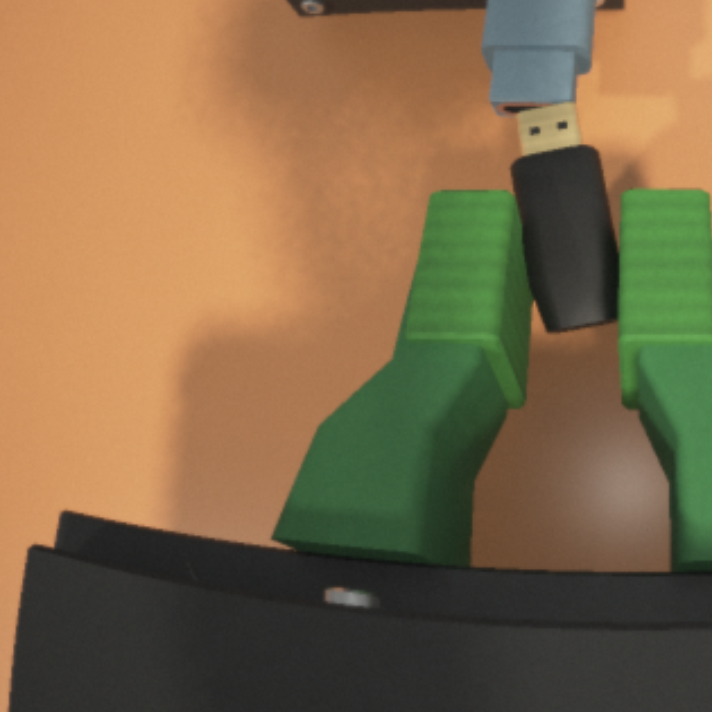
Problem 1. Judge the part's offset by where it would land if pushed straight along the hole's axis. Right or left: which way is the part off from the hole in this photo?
It's off to the right.
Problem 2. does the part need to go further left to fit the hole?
yes
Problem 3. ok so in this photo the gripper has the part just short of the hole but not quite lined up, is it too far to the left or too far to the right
too far to the right
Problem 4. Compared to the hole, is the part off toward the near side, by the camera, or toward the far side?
Toward the near side, 8.0 mm.
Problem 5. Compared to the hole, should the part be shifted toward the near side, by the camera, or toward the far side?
Toward the far side, 8.0 mm.
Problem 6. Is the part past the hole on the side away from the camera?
No
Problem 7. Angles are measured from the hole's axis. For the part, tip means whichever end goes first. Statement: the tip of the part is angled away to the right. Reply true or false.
false
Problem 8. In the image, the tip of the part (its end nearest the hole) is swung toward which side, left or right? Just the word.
left
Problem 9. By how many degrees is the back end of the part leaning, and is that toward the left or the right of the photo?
13.0°, toward the right.
